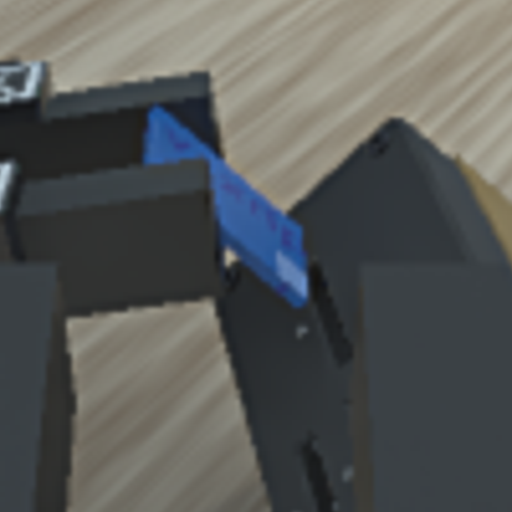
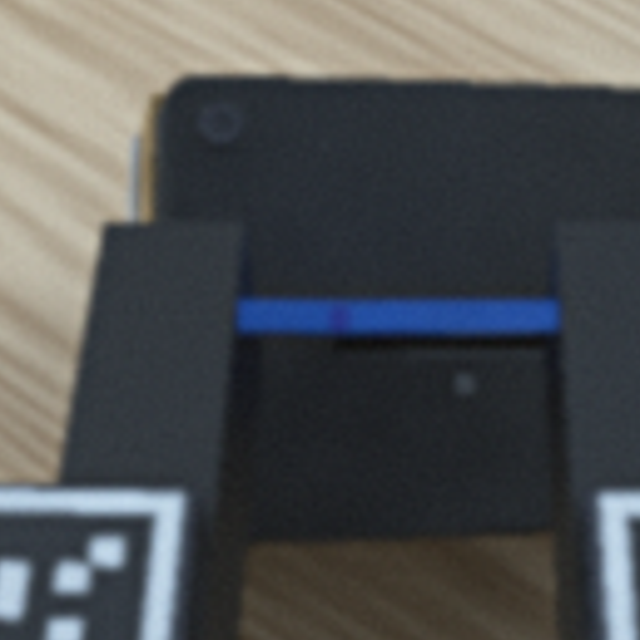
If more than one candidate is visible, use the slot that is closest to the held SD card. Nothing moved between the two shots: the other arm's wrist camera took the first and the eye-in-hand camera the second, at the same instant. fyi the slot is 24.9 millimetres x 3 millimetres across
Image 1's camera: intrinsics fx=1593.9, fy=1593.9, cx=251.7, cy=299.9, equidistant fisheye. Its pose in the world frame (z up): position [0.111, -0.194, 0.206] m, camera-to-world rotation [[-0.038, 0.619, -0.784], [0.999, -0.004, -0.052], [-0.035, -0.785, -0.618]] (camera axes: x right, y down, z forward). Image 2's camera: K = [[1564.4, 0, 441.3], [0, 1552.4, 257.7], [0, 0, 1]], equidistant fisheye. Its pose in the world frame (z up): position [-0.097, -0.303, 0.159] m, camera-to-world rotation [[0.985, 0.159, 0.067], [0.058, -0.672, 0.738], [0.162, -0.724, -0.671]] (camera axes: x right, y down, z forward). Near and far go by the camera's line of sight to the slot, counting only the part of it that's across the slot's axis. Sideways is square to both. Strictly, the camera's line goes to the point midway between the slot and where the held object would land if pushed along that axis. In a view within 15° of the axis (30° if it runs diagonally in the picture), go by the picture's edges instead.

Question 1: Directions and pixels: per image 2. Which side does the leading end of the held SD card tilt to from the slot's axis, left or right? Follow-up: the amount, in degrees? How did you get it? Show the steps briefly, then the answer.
Leading end at (407, 322)
30 mm back along its center line: (398, 318)
If it were straight, that would be at (490, 311)
The difference has a component of 89.4 px left
At about 12.89 px/mm, that's 89.4 / 12.89 = 6.9 mm
Its tail end leans asin(6.9 / 30) = 13° that way, so its leading end points right
Final answer: 13° right
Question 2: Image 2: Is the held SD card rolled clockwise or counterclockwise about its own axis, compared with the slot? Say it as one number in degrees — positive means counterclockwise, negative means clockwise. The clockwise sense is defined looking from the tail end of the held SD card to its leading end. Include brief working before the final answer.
Across its leading end, its midline runs from (407, 333) to (407, 311)
Matched to the slot, that would run from (407, 333) to (406, 311)
So it's rolled about 1° clockwise
Final answer: -1
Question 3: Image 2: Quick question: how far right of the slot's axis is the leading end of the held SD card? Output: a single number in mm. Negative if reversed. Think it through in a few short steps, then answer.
Leading end at (407, 322), slot at (463, 335)
Gap along the axis ≈ 4.7 mm
Pushed straight in, it lands at (397, 324)
Its miss has a component of 66.6 px left
Scale that way ≈ 9.97 px/mm
Offset = 66.6 / 9.97 = 6.7 mm
Final answer: -6.7
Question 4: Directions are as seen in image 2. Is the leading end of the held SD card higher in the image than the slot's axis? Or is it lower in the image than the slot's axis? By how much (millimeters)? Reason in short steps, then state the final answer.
Leading end at (407, 322), slot at (463, 335)
Gap along the axis ≈ 4.7 mm
Pushed straight in, it lands at (397, 324)
Its miss has a component of 10.7 px up in the image
Scale that way ≈ 10.15 px/mm
Offset = 10.7 / 10.15 = 1.1 mm
Final answer: 1.1 mm higher
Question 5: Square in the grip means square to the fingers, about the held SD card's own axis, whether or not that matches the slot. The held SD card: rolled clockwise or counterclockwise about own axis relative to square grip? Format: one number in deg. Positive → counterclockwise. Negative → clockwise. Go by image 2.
0
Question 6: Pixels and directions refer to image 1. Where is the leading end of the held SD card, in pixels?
(300, 267)
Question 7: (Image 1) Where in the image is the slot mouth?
(324, 312)
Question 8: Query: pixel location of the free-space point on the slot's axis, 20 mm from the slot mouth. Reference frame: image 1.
(235, 247)
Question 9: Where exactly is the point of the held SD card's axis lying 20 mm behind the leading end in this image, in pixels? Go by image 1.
(207, 188)
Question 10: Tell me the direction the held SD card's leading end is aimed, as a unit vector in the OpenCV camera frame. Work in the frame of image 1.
[0.72, 0.60, 0.34]
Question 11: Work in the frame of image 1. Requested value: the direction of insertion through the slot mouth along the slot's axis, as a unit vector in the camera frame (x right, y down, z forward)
[0.69, 0.48, 0.54]
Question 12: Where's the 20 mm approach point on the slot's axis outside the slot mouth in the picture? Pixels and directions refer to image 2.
(520, 330)
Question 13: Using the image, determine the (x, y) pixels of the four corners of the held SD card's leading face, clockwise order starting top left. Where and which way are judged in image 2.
(280, 311), (534, 311), (534, 333), (280, 333)
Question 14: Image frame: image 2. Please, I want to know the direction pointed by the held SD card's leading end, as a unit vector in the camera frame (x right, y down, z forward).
[0.00, 0.05, 1.00]
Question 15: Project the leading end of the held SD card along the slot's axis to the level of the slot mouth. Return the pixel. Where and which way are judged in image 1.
(320, 282)
